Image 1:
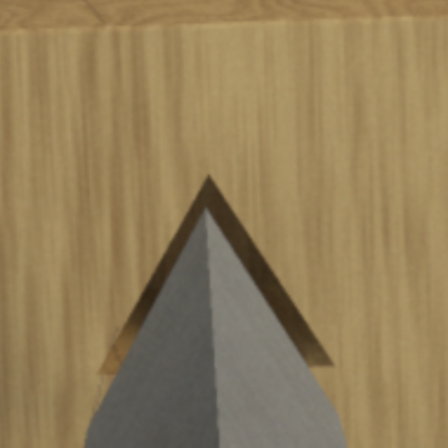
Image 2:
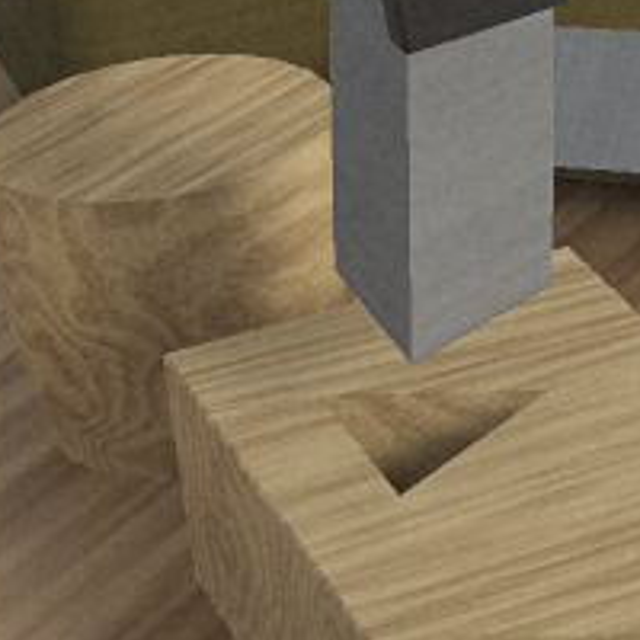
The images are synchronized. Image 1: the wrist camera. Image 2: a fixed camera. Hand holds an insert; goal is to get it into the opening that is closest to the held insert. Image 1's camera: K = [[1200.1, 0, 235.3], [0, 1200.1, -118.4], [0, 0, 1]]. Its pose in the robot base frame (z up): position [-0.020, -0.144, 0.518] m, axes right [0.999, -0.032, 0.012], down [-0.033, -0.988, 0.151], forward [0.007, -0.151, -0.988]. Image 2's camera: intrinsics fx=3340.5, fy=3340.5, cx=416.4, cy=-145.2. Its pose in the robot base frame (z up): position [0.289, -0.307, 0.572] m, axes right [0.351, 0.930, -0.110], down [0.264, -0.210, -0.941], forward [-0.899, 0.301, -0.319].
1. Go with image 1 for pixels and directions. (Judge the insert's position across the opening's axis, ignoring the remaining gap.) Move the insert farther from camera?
Yes
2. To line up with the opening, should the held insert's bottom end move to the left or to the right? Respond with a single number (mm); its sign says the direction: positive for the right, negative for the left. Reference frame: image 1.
0.3
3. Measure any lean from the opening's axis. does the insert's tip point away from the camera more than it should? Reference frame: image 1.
yes
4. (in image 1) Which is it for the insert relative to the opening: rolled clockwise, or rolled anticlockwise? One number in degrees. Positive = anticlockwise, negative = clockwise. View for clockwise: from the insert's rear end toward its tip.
0
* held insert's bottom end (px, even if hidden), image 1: (210, 346)
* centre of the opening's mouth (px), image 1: (213, 306)
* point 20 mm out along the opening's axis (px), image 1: (212, 414)
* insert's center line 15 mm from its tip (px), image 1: (214, 424)
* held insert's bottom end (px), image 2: (432, 312)
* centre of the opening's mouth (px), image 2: (422, 425)
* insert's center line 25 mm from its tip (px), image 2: (430, 99)
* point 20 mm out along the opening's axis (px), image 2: (402, 261)
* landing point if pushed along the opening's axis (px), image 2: (445, 418)
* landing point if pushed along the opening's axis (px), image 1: (211, 282)
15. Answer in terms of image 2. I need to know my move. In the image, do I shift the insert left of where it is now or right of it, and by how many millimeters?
Left of it, 2.6 mm
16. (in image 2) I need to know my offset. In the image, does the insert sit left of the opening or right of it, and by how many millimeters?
Right of it, 2.6 mm
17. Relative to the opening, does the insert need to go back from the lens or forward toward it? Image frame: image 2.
Forward toward the lens, 1.0 mm.
